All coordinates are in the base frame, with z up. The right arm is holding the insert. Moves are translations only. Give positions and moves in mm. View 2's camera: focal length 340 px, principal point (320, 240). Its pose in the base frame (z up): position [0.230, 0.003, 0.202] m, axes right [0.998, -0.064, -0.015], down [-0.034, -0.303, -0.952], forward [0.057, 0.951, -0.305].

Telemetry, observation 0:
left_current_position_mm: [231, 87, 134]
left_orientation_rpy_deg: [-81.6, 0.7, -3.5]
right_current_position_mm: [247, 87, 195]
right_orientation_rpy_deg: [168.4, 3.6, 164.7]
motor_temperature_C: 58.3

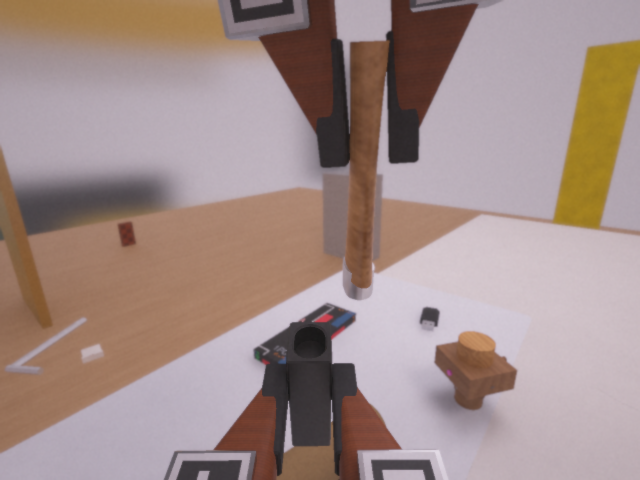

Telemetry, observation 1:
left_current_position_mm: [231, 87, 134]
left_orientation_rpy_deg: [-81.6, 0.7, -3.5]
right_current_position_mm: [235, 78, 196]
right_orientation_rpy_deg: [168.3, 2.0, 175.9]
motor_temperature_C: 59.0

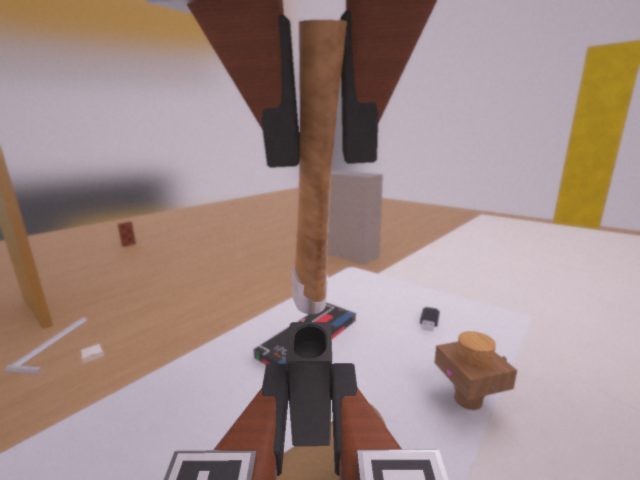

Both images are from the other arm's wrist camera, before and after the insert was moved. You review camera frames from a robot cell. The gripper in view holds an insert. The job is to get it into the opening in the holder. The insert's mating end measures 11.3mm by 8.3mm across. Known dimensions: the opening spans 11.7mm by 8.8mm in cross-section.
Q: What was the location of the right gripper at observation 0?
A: [247, 87, 195]
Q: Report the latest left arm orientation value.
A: [-81.6, 0.7, -3.5]
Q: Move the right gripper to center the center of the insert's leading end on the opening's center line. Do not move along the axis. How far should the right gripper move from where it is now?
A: [0, -4, -1]
